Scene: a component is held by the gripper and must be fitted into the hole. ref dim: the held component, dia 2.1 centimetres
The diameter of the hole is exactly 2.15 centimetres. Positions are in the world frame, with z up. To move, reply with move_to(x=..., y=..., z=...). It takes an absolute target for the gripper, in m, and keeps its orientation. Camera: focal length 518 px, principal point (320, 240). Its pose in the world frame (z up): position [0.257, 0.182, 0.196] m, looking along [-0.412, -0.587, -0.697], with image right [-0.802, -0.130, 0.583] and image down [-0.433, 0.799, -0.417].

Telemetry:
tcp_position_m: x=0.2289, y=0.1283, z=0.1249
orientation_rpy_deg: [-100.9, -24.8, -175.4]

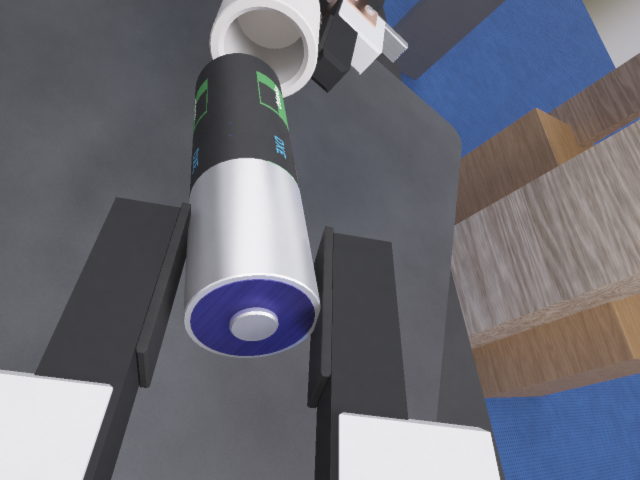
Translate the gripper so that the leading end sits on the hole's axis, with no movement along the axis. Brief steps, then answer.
Now at x=0.2289, y=0.1283, z=0.1249
Move by x=-0.0021, y=-0.0008, z=0.0048
x: 0.2289 - 0.0021 = 0.2268
y: 0.1283 - 0.0008 = 0.1275
z: 0.1249 + 0.0048 = 0.1297
Answer: move_to(x=0.2268, y=0.1275, z=0.1297)

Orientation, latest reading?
[-100.9, -24.8, -175.4]

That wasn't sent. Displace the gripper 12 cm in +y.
move_to(x=0.2289, y=0.2483, z=0.1249)
